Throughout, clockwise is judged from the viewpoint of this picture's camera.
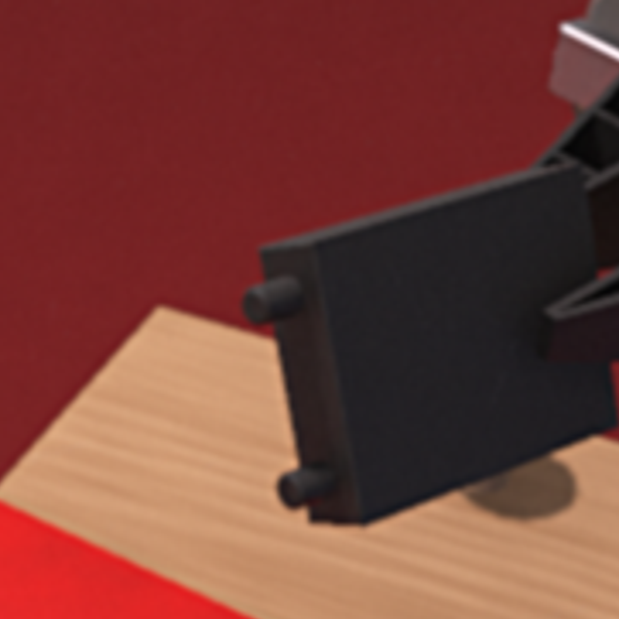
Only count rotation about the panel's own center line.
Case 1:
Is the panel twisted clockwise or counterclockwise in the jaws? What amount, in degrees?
counterclockwise, 30 degrees
